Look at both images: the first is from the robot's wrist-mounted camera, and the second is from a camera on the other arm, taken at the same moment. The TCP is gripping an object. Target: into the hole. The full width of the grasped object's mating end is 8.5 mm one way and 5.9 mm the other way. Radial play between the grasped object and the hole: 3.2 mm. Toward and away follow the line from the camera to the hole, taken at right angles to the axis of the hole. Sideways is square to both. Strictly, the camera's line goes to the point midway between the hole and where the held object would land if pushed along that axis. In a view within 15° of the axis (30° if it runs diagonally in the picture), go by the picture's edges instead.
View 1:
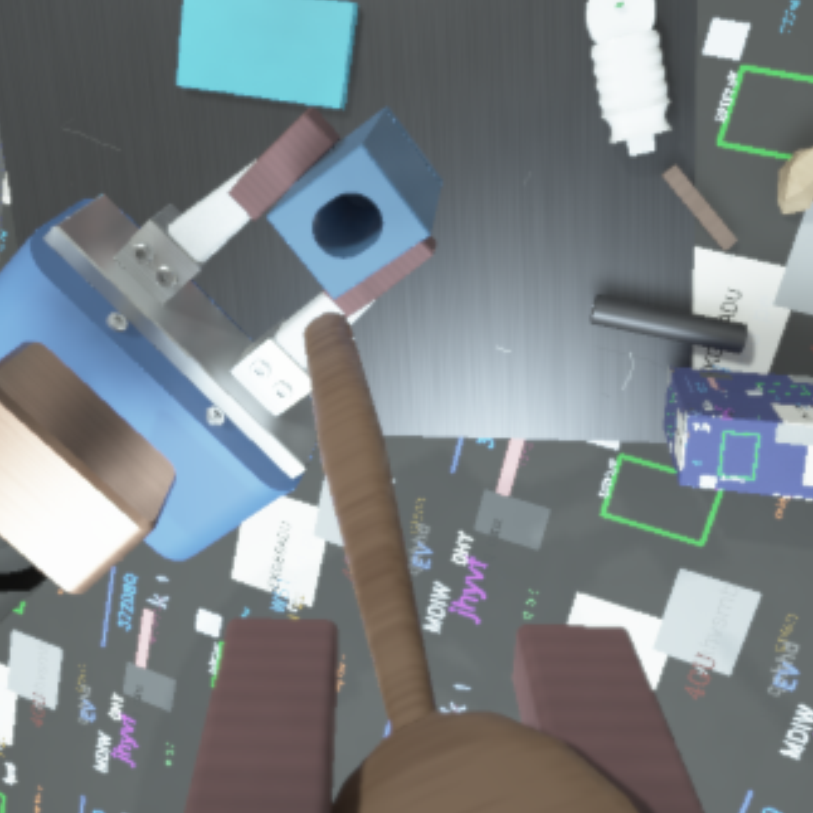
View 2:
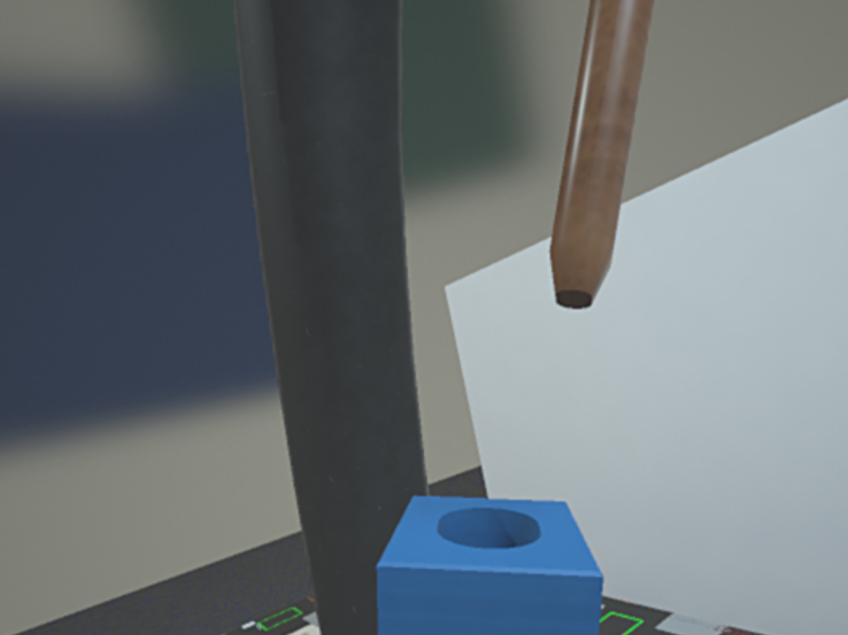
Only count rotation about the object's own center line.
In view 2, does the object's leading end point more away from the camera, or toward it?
toward
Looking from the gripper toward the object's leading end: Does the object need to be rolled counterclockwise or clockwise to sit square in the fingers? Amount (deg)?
27.4° clockwise
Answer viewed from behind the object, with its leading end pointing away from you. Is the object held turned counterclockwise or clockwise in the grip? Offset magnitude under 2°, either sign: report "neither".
counterclockwise
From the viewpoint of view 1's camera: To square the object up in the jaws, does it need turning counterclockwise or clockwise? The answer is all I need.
clockwise
